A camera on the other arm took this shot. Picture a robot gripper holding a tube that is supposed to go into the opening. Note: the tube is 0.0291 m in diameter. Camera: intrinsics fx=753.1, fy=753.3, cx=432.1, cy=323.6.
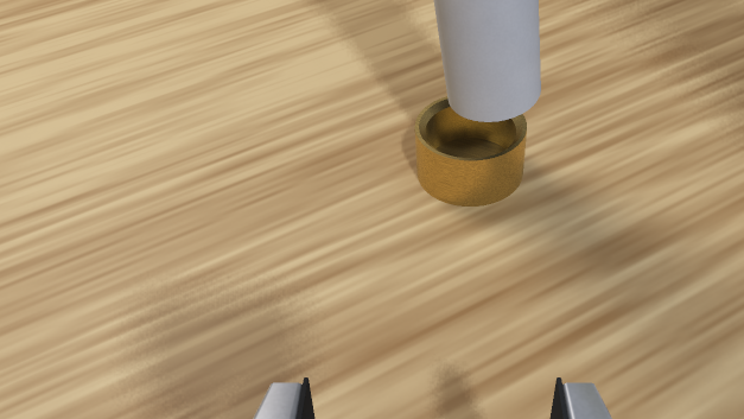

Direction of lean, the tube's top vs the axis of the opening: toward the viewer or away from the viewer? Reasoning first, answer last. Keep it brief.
If it were straight, the tube would be seen about 57° from end-on
It's seen about 54° from end-on
Its top leans 57 - 54 = 3° toward the viewer, so its tip points away from the viewer
Answer: toward
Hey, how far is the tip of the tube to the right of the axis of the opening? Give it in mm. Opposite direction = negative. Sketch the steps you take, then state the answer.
Tip at x=494, y=92, opening at x=470, y=125
Gap along the axis ≈ 13.0 mm
Pushed straight in, it lands at x=492, y=127
Its miss has a component of 21.7 px to the right
Scale that way ≈ 3.07 px/mm
Offset = 21.7 / 3.07 = 7.1 mm
Answer: +7.1
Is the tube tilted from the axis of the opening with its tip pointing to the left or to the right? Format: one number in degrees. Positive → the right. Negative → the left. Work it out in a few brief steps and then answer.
Tip at x=494, y=92
20 mm back along its center line: x=489, y=34
If it were straight, that would be at x=496, y=32
The difference has a component of 7.6 px to the left
At about 3.44 px/mm, that's 7.6 / 3.44 = 2.2 mm
Its top leans asin(2.2 / 20) = 6° that way, so its tip points to the right
Answer: +6
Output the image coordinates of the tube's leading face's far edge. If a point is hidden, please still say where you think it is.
x=494, y=64
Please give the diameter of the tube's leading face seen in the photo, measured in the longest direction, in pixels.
93
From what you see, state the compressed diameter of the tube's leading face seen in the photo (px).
56
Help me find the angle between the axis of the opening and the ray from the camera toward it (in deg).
54
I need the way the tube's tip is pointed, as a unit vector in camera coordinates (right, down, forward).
[0.14, 0.60, 0.79]
